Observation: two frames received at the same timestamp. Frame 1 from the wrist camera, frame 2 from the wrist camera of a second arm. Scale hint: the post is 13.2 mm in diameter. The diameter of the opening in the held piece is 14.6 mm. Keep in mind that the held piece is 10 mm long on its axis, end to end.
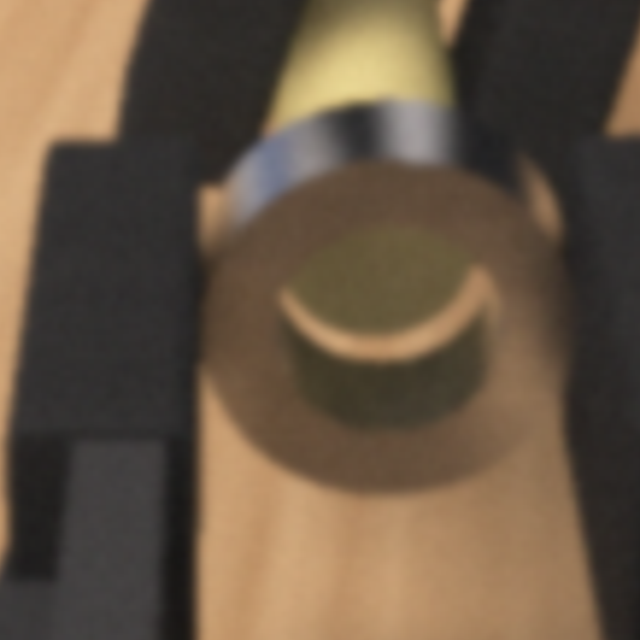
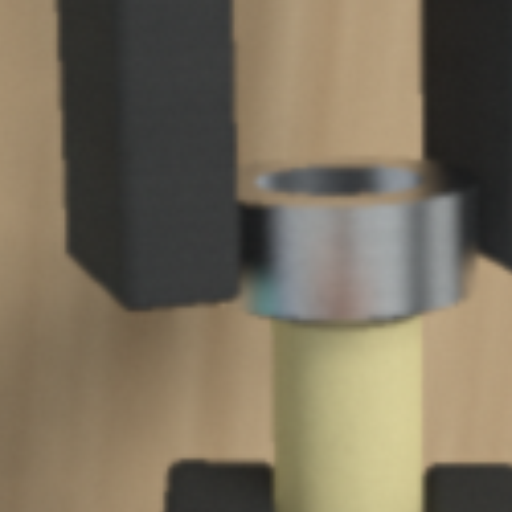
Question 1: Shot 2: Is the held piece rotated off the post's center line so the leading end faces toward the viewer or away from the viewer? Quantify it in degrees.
0 deg

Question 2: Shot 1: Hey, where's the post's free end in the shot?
(375, 249)

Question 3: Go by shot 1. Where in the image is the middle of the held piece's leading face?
(383, 261)

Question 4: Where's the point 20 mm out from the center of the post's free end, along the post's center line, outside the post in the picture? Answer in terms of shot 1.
(387, 397)

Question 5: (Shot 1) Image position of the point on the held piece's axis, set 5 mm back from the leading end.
(386, 296)

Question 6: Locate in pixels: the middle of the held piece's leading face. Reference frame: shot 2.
(341, 289)

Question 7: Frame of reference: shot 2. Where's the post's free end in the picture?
(345, 311)

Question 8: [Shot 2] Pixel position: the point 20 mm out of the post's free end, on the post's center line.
(343, 85)

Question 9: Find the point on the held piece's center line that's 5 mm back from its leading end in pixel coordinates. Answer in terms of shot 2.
(340, 233)

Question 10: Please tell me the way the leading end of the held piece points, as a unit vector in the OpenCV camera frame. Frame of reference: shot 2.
[0.02, 0.98, 0.22]

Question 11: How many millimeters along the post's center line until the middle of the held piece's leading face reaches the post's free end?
2.0 mm

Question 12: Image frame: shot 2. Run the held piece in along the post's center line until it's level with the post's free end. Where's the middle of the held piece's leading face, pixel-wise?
(341, 311)

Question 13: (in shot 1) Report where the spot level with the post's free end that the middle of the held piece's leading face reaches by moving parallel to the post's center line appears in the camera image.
(382, 247)

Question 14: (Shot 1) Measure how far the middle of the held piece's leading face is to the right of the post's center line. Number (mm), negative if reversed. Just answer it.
0.5

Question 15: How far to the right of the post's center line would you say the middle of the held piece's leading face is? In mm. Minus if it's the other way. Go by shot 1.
0.5
